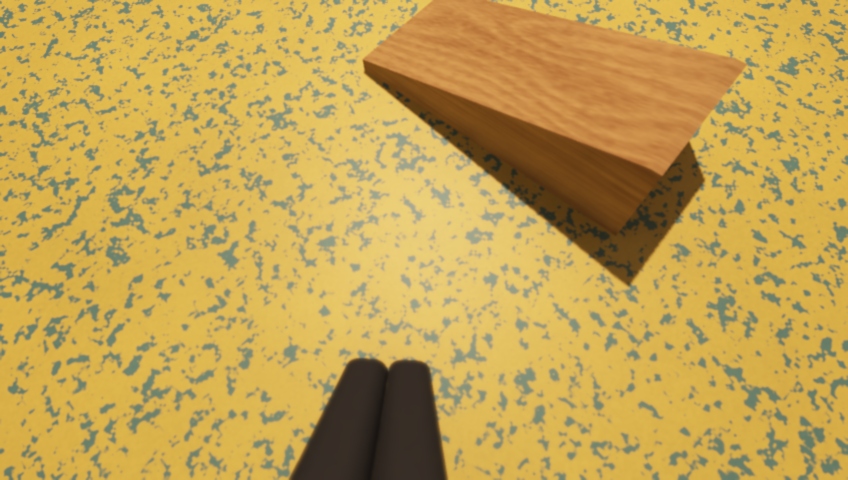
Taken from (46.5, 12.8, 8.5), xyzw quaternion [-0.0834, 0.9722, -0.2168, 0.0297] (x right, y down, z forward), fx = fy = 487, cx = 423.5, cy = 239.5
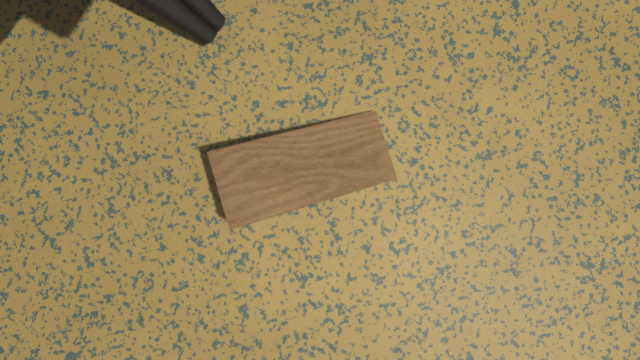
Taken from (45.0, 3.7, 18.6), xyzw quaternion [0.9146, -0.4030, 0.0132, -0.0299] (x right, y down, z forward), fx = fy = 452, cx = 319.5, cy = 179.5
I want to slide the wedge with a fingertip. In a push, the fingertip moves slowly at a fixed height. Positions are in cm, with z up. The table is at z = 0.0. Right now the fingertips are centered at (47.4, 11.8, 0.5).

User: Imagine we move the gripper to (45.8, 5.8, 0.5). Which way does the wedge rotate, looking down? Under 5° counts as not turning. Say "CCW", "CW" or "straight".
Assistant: CW

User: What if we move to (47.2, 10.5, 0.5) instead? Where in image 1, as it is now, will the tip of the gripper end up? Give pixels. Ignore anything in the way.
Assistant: (417, 314)
